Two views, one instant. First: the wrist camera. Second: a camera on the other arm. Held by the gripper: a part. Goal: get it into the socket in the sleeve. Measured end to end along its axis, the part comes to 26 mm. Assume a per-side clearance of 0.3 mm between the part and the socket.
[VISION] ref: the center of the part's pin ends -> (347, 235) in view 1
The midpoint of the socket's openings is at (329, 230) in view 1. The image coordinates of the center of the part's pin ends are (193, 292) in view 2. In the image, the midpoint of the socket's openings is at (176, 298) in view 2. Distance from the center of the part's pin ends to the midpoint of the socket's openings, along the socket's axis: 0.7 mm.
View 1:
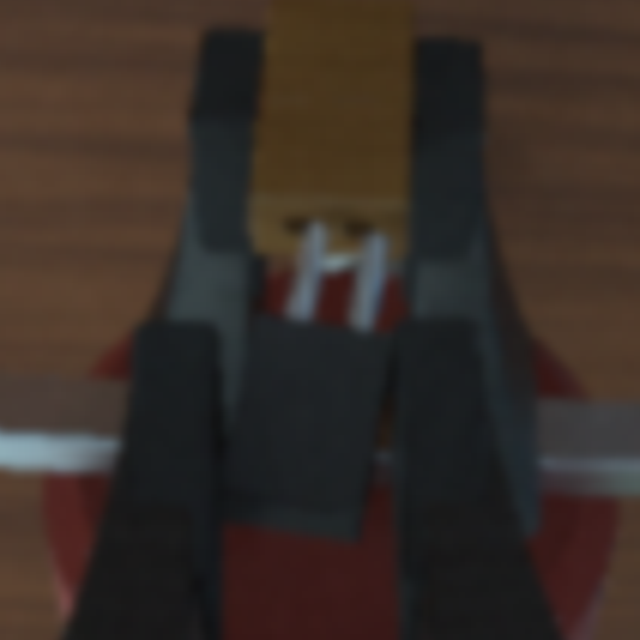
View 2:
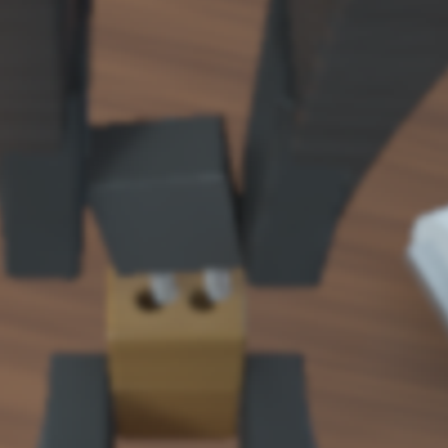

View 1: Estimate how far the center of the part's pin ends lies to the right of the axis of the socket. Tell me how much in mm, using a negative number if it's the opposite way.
2

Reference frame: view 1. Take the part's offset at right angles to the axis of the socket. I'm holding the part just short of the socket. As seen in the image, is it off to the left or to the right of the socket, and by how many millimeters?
To the right, 2 mm

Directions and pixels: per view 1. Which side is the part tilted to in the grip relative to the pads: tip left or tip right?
right

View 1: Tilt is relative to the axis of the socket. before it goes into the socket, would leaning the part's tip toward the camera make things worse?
yes

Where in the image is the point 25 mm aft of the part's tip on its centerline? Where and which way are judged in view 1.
(290, 508)

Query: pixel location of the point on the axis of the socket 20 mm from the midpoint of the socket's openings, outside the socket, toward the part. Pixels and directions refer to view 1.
(316, 436)

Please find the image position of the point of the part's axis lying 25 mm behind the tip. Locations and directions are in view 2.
(154, 155)

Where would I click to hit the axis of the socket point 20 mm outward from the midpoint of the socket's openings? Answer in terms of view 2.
(176, 174)

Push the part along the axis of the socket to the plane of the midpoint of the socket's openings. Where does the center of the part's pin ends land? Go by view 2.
(193, 295)

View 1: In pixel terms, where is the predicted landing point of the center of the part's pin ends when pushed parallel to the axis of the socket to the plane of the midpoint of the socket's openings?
(348, 229)

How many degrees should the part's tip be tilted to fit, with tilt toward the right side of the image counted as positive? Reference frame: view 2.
-8°
